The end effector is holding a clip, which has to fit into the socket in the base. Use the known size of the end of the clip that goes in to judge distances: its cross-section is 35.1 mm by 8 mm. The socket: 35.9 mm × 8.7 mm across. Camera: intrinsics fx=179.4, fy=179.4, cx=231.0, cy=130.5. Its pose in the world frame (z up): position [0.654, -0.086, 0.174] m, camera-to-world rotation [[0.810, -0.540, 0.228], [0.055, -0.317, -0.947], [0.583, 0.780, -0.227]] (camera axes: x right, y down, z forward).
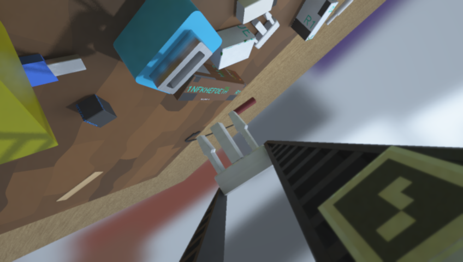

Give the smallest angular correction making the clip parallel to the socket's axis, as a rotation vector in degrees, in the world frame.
[-2, 3, 0]
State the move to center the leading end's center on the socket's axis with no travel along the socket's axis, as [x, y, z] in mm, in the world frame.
[5.1, 3.1, 0.0]
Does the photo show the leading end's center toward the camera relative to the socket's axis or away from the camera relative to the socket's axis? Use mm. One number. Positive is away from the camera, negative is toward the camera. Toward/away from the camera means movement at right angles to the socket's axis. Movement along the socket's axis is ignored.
2.0
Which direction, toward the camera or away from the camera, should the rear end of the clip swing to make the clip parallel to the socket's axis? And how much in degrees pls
toward, 1 degree
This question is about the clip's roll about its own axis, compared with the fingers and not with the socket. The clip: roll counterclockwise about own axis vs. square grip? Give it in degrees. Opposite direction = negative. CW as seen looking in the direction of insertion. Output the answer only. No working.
3
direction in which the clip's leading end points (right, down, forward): [-0.54, -0.82, 0.20]
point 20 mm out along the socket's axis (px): [200, 90]
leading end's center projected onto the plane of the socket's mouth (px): [180, 76]
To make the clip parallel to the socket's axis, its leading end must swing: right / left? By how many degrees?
left, 3 degrees
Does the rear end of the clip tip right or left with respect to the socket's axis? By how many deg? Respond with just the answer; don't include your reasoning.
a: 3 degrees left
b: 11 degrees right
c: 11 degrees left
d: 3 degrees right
a
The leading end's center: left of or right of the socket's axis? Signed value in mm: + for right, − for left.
-5.6
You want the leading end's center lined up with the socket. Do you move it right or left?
right
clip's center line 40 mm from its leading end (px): [248, 175]
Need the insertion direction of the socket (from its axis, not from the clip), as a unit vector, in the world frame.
[0.00, 0.00, -1.00]
